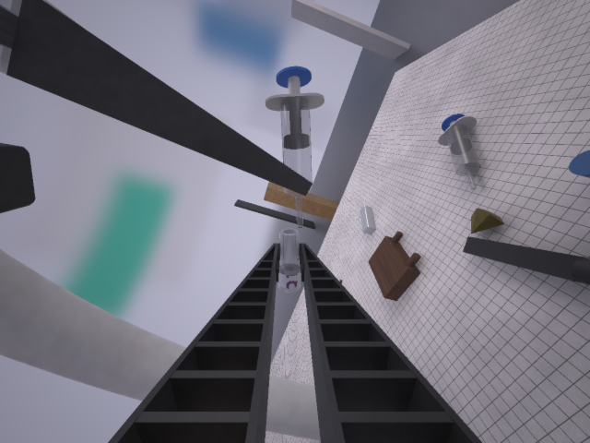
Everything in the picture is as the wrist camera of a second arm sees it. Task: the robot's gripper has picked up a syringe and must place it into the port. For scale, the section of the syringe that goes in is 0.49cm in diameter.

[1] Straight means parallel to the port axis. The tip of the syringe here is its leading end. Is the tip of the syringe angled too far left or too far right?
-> Too far right

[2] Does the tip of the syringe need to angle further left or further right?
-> Further left

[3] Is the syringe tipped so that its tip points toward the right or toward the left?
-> Its tip points toward the right.

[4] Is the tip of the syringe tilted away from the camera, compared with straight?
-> No

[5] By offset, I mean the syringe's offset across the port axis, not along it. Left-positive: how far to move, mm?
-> 7.3 mm

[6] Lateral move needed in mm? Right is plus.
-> -7.3 mm

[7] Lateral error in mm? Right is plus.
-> 7.3 mm
